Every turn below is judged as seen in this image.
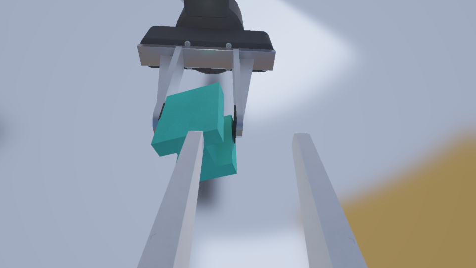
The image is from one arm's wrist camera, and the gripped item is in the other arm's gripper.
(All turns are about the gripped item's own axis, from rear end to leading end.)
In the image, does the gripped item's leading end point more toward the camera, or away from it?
Toward
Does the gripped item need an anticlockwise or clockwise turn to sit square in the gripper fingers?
Clockwise
